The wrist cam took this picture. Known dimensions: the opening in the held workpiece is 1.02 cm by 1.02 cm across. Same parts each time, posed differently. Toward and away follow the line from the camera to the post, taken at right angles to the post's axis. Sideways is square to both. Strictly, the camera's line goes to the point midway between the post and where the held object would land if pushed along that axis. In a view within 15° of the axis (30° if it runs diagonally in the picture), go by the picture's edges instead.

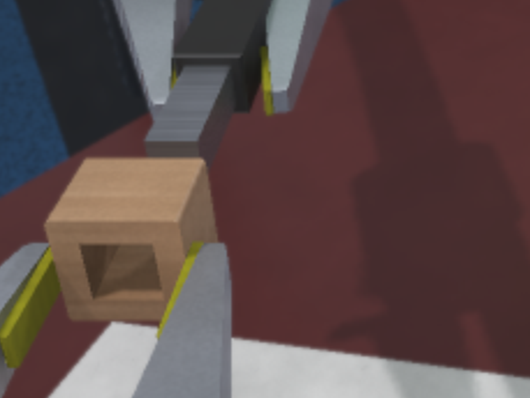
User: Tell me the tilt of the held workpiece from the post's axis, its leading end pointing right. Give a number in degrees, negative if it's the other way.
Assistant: 0

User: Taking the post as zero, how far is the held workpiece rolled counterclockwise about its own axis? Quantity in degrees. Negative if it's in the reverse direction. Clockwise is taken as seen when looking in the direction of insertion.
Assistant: 0

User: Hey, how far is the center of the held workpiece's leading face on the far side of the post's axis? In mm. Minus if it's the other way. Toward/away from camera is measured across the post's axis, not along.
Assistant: 0

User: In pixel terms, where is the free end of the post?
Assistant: [174, 162]

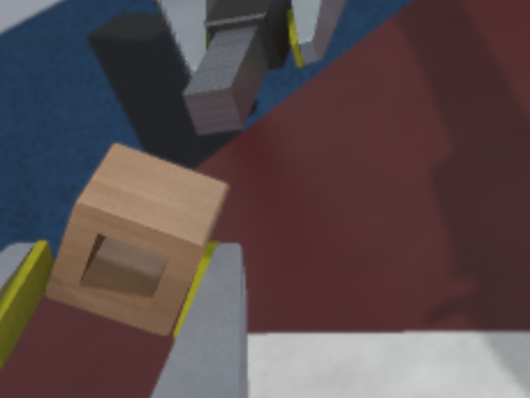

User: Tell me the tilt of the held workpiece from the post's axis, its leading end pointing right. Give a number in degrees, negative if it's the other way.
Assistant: 1

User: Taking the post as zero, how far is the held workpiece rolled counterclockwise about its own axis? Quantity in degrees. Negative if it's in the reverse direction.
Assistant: -35

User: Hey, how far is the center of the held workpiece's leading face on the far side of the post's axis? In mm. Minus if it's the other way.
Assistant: 2

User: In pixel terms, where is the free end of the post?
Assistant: [213, 111]

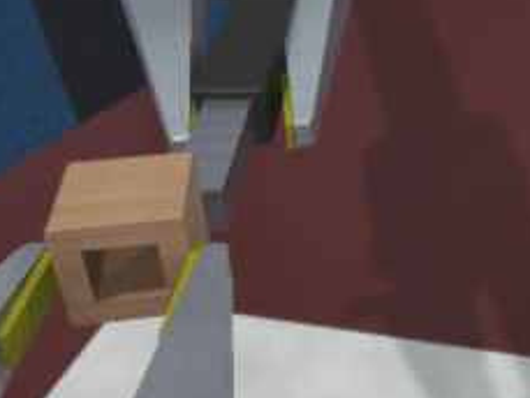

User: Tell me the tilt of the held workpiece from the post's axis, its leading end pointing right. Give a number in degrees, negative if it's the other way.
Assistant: -8

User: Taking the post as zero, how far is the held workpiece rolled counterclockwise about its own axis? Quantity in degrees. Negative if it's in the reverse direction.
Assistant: 0

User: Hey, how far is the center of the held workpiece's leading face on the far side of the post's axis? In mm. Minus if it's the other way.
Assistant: -2

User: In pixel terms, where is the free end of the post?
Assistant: [197, 211]

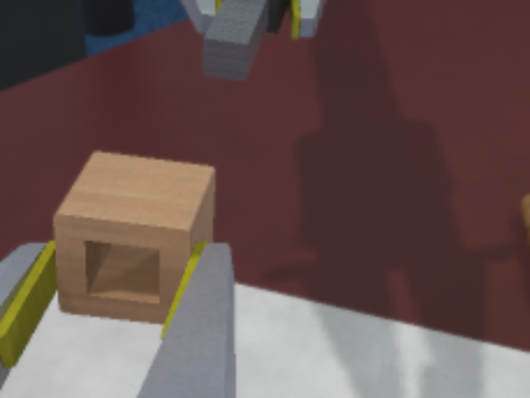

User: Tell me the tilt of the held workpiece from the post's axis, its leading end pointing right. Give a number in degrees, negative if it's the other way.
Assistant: 0

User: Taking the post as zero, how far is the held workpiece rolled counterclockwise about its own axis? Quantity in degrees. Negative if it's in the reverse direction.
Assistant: 0

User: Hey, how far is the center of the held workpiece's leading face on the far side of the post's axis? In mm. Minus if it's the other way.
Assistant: 0

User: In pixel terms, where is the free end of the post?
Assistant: [224, 60]

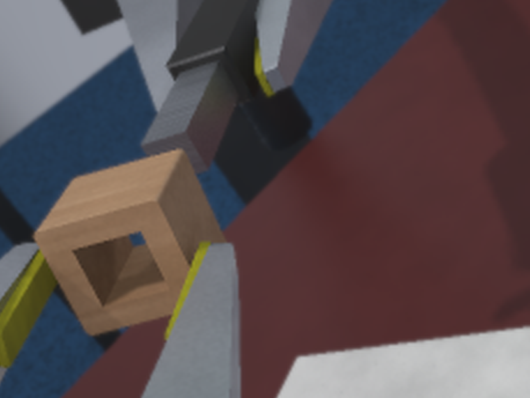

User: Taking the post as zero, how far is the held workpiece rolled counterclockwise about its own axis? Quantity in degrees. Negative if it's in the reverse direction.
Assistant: -4

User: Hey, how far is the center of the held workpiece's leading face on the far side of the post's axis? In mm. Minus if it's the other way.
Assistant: -3

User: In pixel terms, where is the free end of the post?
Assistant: [174, 157]

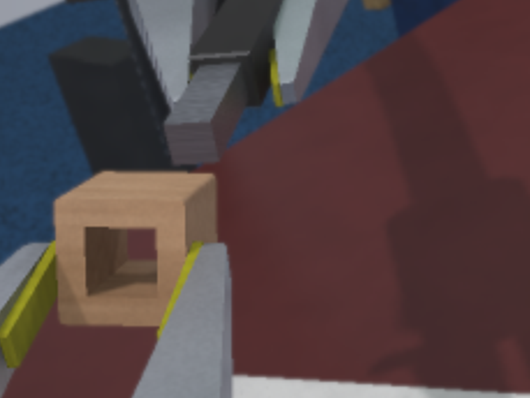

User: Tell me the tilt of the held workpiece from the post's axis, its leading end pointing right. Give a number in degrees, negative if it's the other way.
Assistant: 10

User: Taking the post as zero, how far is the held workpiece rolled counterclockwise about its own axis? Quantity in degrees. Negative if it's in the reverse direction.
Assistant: -5

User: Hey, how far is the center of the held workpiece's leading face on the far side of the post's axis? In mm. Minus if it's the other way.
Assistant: -2

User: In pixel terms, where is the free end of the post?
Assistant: [191, 143]

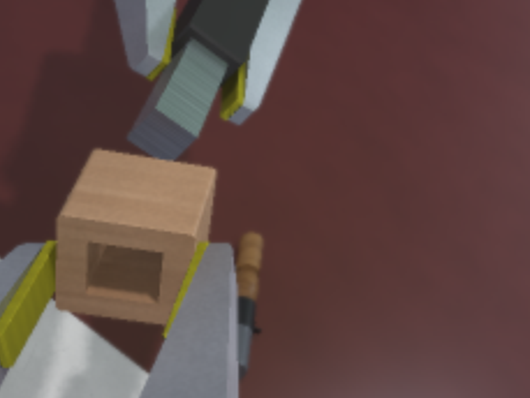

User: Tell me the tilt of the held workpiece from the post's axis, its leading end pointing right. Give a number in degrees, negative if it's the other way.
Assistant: -2

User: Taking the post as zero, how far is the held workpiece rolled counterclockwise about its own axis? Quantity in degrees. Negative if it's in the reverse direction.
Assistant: 31

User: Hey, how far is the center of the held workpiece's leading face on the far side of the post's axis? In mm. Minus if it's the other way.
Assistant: -2

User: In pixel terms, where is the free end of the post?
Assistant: [161, 138]

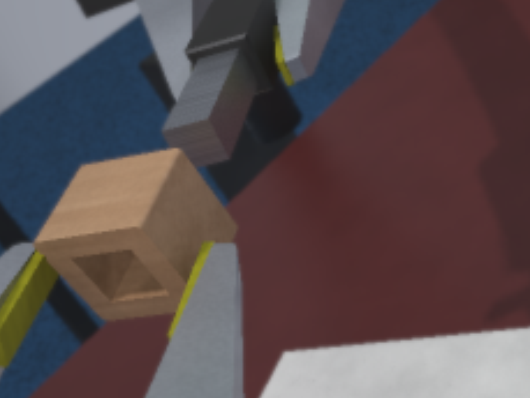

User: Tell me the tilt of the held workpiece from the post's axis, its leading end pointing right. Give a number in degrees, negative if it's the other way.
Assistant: 2

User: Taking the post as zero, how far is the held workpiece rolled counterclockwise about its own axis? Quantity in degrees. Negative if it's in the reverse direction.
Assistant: 2

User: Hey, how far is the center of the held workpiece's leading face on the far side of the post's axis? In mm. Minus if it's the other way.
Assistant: -1

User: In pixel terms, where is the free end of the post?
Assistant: [195, 145]
